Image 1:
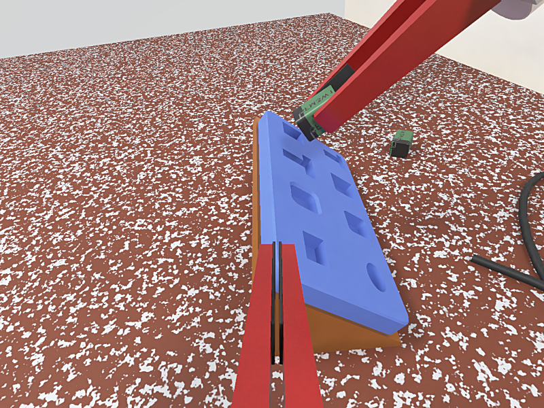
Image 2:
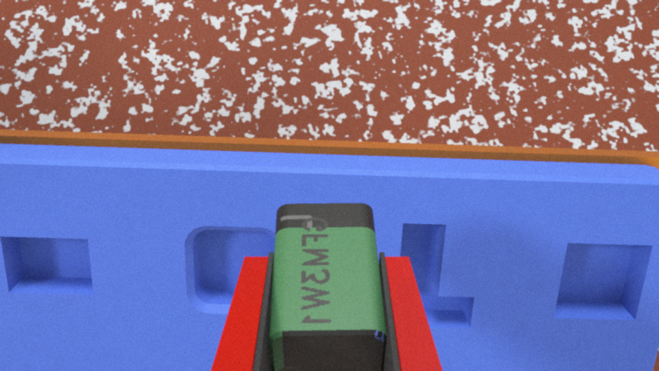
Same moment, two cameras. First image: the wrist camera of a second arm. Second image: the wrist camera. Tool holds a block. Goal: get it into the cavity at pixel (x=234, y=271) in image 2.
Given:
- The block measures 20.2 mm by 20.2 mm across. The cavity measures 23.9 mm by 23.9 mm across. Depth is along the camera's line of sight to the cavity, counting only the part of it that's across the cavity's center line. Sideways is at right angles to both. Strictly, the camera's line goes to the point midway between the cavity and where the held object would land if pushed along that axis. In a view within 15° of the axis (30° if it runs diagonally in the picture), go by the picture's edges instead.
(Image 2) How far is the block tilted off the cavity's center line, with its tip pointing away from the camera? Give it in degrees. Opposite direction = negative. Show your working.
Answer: If it were straight, the block would be seen about 24° from end-on
It's seen about 45° from end-on
Its back end leans 45 - 24 = 21° away from the camera, so its tip points towards the camera
Answer: -21
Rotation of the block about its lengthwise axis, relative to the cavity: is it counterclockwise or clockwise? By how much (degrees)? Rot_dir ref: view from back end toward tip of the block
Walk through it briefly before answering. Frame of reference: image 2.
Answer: Across its tip, its midline runs from (281, 236) to (368, 235)
Matched to the cavity, that would run from (281, 235) to (368, 236)
So it's rolled about 2° counterclockwise
Answer: counterclockwise, 2 degrees
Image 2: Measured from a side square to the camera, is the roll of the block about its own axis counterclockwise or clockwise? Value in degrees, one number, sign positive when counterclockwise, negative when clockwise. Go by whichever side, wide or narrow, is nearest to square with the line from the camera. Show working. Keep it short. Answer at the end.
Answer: Across its tip, its midline runs from (281, 236) to (368, 235)
Square to the camera, that would run from (281, 236) to (368, 234)
So it's rolled about 1° clockwise
Answer: -1
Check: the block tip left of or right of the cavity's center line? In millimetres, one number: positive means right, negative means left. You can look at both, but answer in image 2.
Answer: 20.4
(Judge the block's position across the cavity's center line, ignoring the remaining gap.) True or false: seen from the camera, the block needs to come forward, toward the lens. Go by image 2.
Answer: False
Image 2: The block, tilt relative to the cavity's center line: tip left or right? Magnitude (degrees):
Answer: left, 4 degrees
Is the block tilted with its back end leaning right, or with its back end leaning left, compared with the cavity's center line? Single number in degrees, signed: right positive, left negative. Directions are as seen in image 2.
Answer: 4
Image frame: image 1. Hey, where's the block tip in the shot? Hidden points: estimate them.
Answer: (300, 126)
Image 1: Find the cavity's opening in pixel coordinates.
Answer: (305, 197)
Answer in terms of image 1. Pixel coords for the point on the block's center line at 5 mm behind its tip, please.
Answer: (306, 122)
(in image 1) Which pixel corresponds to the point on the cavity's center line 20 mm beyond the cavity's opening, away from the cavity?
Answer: (322, 178)
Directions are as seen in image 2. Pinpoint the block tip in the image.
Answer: (324, 235)
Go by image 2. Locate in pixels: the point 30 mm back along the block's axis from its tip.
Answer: (327, 353)
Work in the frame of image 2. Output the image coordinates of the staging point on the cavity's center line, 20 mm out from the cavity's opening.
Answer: (224, 308)
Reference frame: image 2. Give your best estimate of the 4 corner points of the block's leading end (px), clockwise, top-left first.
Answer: (279, 203), (370, 202), (366, 264), (282, 265)
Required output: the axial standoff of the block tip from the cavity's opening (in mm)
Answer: 35.6 mm
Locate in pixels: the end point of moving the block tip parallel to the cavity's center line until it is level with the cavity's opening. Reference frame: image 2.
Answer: (324, 181)
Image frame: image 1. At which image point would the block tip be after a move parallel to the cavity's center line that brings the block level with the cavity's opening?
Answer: (273, 162)
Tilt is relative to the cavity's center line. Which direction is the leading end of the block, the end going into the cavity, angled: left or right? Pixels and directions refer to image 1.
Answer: left
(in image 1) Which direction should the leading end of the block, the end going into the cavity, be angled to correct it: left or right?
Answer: right
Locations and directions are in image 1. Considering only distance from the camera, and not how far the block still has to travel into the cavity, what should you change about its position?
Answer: Move it closer to the camera
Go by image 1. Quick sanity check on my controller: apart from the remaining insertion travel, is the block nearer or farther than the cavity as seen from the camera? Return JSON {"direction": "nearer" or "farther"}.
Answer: {"direction": "farther"}
